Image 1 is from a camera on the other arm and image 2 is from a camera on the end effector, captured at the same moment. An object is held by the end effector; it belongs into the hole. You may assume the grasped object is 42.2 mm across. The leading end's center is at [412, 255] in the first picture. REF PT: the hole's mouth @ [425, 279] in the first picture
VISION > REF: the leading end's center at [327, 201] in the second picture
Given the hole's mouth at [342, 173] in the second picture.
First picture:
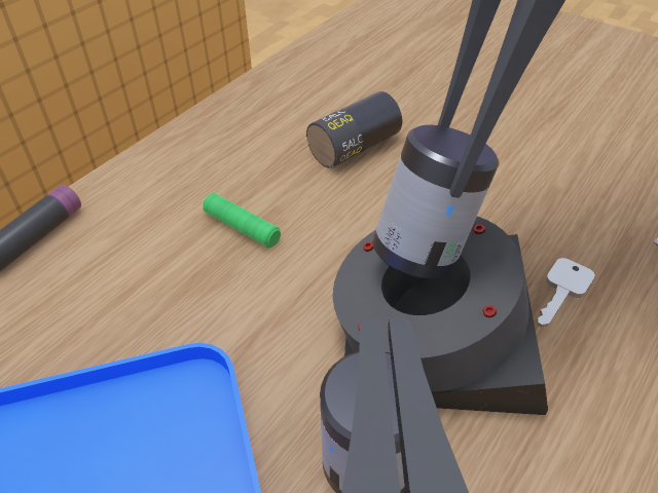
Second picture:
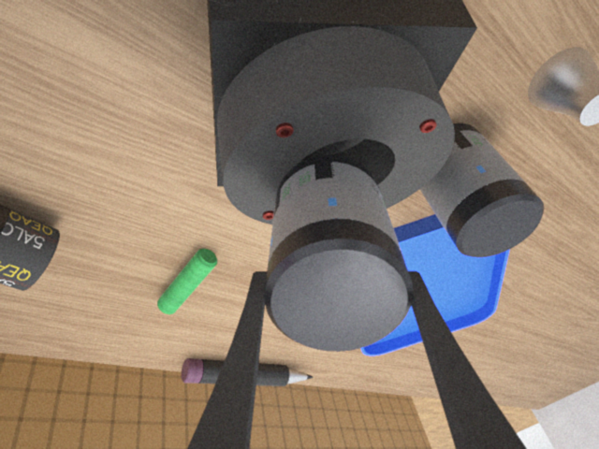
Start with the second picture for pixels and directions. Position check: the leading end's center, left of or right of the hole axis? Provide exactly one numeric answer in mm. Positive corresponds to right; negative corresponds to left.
-8.7
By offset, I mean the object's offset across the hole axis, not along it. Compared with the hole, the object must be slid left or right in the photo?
Right
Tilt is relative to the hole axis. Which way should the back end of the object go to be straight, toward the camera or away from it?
Away from the camera, by 33°.
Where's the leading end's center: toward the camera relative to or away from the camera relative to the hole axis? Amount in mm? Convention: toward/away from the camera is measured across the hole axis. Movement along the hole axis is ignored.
0.9 mm away
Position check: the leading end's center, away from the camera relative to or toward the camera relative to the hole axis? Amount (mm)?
0.9 mm away
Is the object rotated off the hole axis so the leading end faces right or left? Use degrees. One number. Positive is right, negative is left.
3
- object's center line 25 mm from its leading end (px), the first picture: [428, 212]
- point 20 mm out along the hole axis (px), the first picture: [416, 252]
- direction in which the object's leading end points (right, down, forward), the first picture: [-0.24, 0.81, 0.53]
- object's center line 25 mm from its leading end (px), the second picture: [331, 235]
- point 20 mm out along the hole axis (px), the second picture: [353, 215]
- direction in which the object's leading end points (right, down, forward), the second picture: [0.01, -0.53, 0.85]
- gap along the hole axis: 10.5 mm
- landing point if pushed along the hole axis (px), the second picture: [322, 180]
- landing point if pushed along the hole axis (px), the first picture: [416, 269]
